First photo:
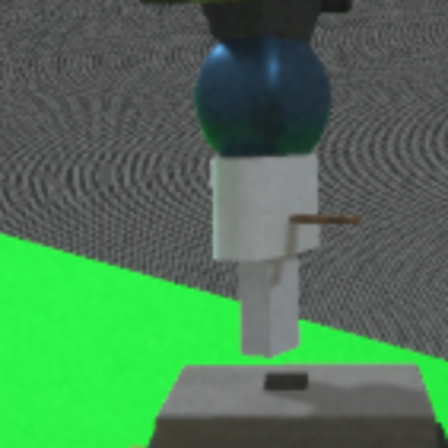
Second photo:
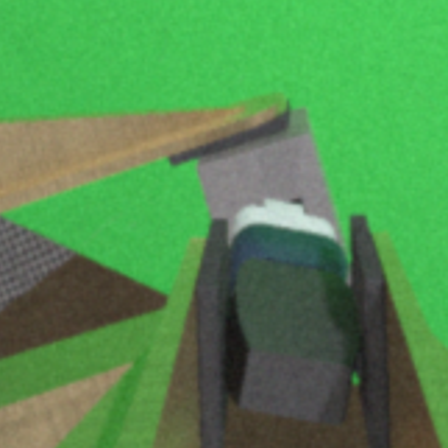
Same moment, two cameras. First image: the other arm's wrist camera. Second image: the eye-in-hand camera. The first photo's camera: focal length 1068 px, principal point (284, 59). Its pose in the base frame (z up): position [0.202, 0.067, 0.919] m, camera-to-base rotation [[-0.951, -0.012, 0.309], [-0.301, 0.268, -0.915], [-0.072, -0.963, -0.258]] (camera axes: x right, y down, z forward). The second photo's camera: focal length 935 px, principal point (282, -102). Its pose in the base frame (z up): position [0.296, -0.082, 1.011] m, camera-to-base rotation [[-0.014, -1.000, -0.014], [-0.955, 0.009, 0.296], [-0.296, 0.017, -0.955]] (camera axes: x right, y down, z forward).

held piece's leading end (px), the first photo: (270, 351)
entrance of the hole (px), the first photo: (286, 381)
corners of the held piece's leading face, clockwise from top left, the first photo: (240, 355), (270, 344), (299, 347), (270, 358)
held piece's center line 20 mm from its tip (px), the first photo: (266, 170)
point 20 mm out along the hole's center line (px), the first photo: (283, 200)
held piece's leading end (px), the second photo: (282, 213)
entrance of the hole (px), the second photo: (285, 216)
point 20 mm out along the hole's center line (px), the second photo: (285, 257)
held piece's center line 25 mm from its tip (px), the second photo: (286, 263)
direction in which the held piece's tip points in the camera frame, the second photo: [-0.02, 0.04, 1.00]
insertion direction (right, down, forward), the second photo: [0.00, 0.02, 1.00]
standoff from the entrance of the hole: 3.3 mm
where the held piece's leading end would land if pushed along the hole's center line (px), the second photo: (282, 207)
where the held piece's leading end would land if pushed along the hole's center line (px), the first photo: (270, 381)
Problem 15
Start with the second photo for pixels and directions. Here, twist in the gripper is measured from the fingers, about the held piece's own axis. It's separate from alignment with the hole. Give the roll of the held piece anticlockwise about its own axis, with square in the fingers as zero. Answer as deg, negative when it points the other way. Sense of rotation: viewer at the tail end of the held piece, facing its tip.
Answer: -13
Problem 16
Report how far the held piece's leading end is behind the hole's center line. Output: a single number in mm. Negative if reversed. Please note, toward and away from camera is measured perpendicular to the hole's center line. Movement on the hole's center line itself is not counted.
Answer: -1.6
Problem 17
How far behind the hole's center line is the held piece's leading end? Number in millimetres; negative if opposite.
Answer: -1.6
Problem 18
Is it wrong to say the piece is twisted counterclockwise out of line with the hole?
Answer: Yes
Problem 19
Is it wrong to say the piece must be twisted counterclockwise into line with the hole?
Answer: No
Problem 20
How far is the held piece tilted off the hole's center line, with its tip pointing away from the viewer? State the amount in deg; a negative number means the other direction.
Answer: 1
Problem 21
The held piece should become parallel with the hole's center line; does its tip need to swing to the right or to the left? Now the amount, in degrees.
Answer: 1° right
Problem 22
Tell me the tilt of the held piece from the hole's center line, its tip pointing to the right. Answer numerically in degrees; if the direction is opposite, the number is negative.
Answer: -1
